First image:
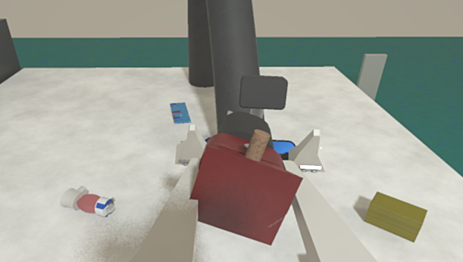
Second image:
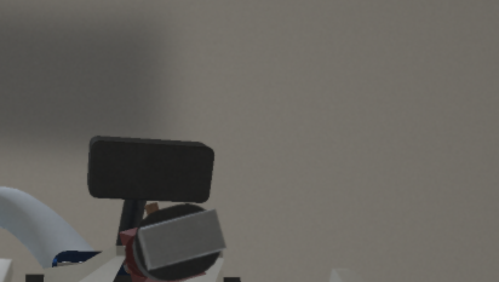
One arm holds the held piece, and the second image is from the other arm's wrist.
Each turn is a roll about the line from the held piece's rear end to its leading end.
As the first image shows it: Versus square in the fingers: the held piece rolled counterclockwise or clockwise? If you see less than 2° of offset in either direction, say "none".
clockwise

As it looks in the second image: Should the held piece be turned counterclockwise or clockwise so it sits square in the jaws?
clockwise

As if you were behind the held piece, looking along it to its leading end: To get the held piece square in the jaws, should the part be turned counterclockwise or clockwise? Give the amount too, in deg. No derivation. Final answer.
16° counterclockwise

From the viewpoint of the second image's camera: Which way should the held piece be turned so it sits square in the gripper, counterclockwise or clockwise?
clockwise
